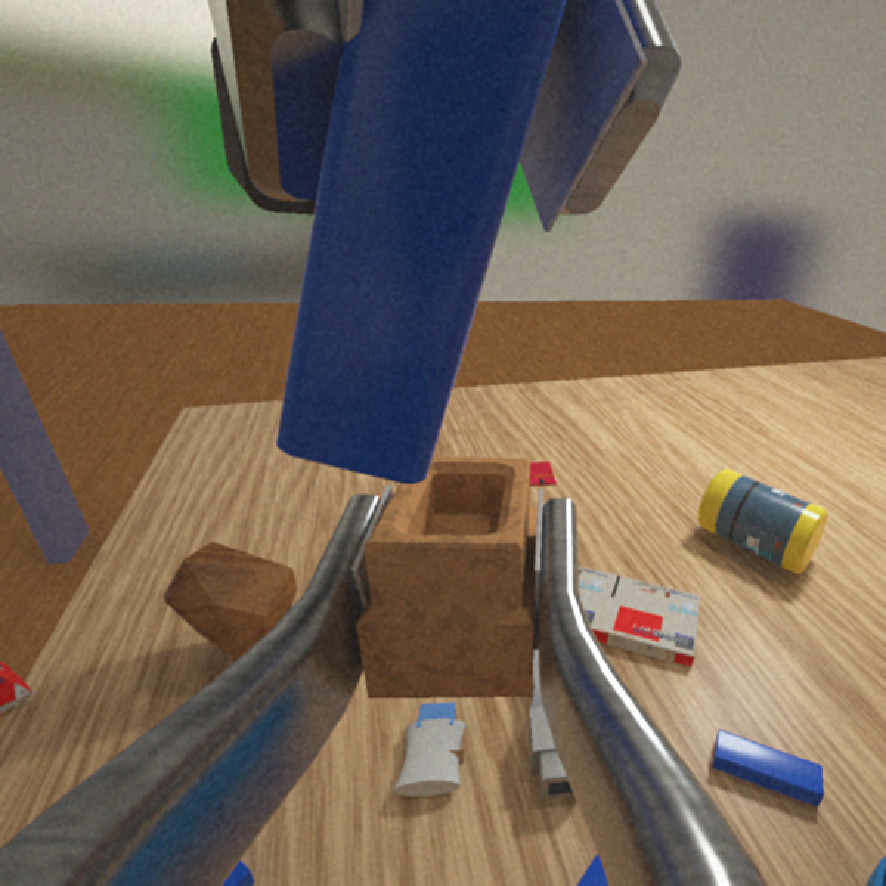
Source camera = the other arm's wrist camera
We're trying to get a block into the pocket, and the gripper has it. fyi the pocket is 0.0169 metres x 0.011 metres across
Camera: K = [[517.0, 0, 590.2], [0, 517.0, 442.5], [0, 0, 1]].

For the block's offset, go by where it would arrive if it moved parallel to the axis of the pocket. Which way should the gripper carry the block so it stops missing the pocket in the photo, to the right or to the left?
It should carry it to the right.
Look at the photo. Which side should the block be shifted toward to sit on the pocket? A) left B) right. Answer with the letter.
B
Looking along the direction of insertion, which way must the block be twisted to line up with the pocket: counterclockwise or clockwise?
clockwise
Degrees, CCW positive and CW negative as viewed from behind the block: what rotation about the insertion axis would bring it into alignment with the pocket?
-5°
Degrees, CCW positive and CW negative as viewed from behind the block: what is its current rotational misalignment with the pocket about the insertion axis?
5°
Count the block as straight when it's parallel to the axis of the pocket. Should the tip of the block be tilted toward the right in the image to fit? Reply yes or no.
yes
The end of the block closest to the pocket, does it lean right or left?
It leans left.
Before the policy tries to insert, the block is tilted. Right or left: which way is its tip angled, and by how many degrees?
Left, 17 degrees
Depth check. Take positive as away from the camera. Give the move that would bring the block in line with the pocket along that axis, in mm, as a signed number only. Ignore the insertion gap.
+19.5
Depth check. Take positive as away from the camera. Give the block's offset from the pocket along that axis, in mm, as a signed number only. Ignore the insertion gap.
-19.5
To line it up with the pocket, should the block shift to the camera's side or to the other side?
the other side
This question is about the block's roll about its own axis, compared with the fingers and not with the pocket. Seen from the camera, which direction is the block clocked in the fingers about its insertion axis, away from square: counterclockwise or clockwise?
clockwise
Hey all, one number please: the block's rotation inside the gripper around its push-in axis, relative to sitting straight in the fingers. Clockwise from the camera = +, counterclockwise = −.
26°
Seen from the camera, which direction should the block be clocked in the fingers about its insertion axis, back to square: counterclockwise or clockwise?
counterclockwise
